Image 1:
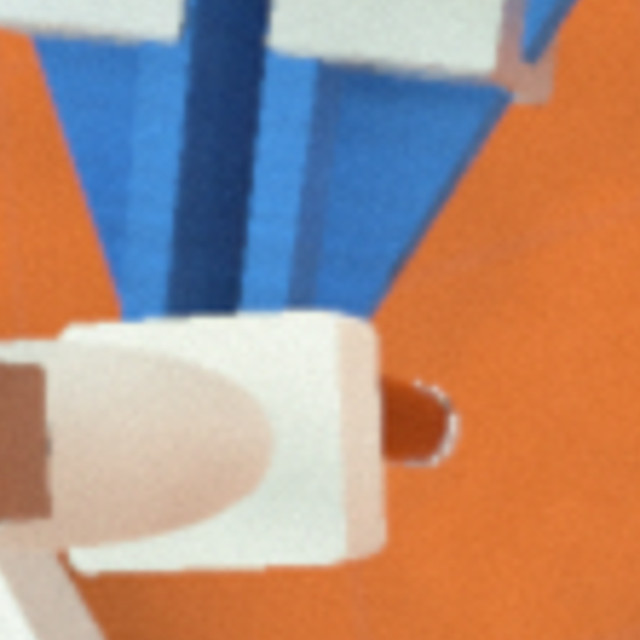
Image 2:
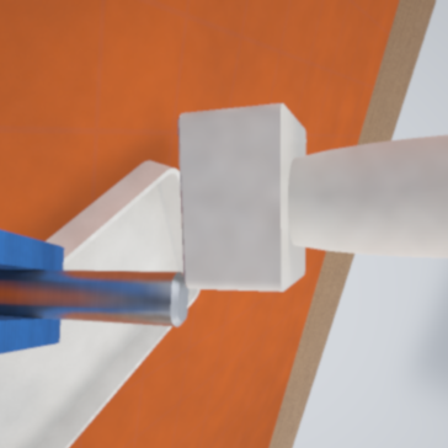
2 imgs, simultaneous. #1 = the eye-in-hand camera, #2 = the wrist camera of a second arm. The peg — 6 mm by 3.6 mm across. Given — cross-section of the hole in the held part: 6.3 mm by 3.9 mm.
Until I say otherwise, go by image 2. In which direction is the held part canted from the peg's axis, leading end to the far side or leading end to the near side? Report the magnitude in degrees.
2° to the near side
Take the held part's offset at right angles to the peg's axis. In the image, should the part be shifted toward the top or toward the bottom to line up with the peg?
Toward the bottom
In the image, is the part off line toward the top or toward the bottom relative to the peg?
Toward the top
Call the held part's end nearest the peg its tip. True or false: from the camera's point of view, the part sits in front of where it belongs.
False
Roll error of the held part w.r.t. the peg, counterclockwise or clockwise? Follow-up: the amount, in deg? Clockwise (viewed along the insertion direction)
13° counterclockwise
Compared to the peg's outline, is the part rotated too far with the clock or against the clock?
against
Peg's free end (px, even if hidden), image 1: [106, 359]
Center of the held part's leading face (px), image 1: [251, 442]
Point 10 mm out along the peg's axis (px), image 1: [48, 346]
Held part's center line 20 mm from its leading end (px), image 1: [145, 444]
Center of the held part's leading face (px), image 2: [206, 205]
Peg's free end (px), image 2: [183, 299]
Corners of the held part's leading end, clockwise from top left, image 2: [175, 111], [225, 136], [228, 272], [183, 290]
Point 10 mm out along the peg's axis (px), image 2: [272, 302]
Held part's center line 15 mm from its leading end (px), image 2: [337, 201]
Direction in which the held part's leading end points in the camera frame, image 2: [-0.95, -0.03, 0.31]
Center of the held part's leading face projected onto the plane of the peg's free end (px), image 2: [202, 205]
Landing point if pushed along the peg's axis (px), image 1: [253, 443]
